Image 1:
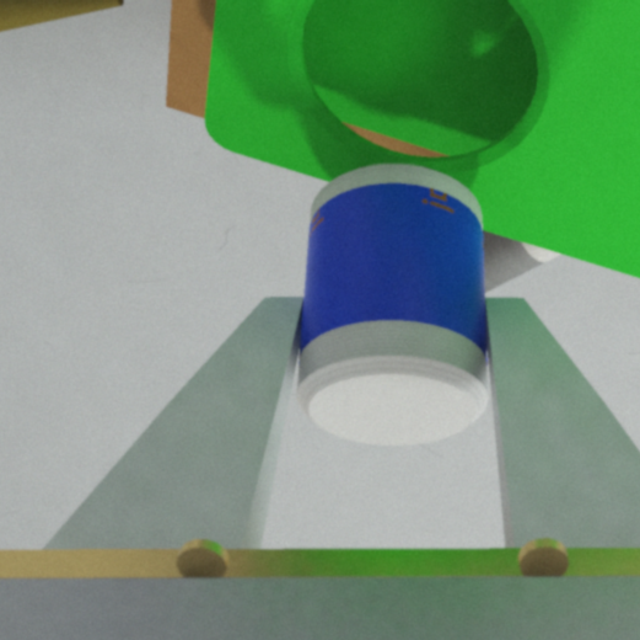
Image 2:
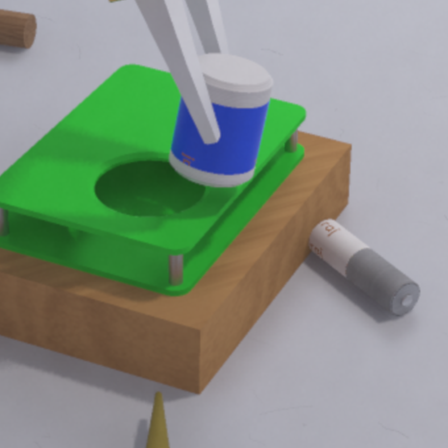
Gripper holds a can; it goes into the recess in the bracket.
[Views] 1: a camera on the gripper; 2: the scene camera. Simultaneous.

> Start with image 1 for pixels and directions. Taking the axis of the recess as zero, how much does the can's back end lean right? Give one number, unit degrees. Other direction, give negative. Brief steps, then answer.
Leading end at (396,210)
30 mm back along its center line: (393,362)
If it were straight, that would be at (362,344)
The difference has a component of 34.7 px right
At about 6.35 px/mm, that's 34.7 / 6.35 = 5.5 mm
Its back end leans asin(5.5 / 30) = 11° that way, so its leading end points left
Final answer: 11
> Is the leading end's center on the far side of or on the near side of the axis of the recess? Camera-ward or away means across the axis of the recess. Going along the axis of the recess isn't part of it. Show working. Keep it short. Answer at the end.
Image 1: leading end at (396,210), recess at (417,73)
Image 2: leading end at (210,170), recess at (149,183)
Let g be the gap along the axis, d the offset away from image 1's camera, and s the offset to the right in image 1
s ≈ 2.5 mm
In image 1 it looks 23.3 mm out along the axis: 0.61 g + 0.8 d - 0.01 s = 23.3
In image 2 it looks 4.4 mm out along the axis: 0.84 g - 0.23 d + 0.49 s = 4.4
Solving: g = 9.7 mm, d = 21.7 mm
Final answer: Far side
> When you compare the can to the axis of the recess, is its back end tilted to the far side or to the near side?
Far side
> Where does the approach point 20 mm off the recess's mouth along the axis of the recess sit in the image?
(395,153)
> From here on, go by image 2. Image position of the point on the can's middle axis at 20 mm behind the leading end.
(221,118)
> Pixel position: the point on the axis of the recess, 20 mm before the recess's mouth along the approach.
(149,135)
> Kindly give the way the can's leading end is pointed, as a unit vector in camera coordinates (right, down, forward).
[-0.23, 0.88, 0.42]
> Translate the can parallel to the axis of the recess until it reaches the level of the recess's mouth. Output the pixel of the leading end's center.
(210,193)
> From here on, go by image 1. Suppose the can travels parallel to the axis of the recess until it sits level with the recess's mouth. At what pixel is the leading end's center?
(406,173)
